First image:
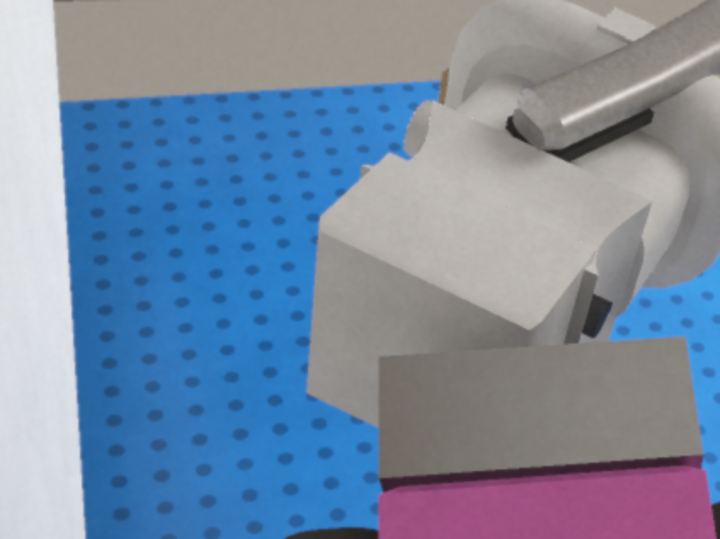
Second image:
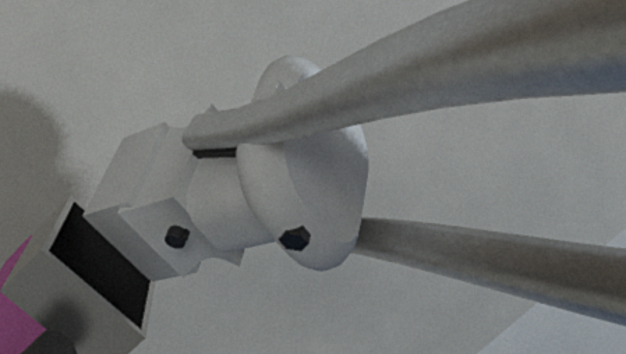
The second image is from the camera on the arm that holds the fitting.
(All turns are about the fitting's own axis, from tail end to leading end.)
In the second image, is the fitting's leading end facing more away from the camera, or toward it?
Away
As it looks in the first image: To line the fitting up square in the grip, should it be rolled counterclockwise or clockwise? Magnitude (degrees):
Clockwise, 2.6°
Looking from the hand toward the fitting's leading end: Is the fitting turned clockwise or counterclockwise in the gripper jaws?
Clockwise
